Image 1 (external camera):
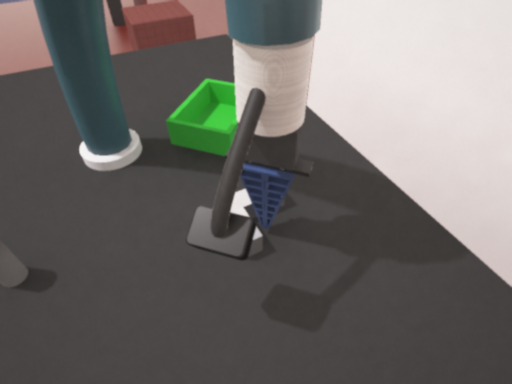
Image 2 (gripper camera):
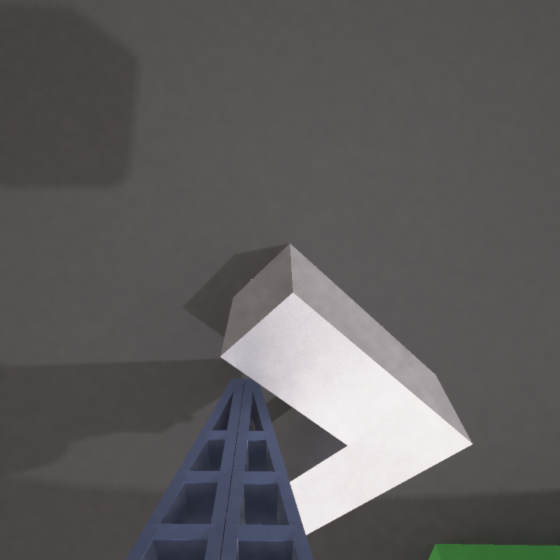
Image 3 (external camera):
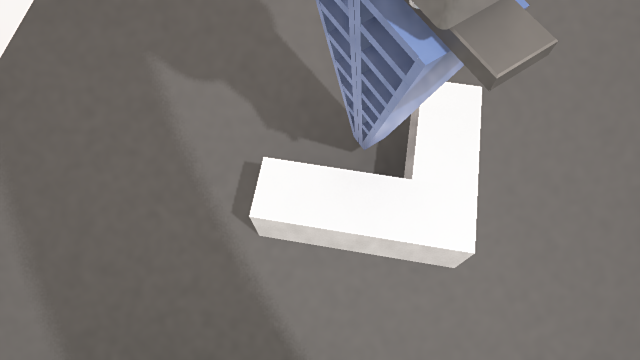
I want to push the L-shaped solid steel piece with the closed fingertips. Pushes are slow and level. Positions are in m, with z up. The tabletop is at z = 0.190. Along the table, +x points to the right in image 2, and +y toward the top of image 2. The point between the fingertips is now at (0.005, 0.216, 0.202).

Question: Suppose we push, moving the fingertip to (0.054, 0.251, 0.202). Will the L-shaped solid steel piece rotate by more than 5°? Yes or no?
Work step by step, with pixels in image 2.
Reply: The push goes from (245, 391) to (402, 305).
In image 2, it goes mostly right.
The center of mass is at (325, 416). Projected to the push's height, it's at (324, 409).
The push's line passes above the center of mass.
Pushing right, above the center of mass, turns it clockwise.
Answer: Yes

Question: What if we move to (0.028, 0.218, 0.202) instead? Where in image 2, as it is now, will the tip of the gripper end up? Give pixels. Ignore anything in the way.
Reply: (313, 386)

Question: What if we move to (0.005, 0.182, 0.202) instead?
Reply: (249, 456)

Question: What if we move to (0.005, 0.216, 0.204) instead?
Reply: (244, 396)
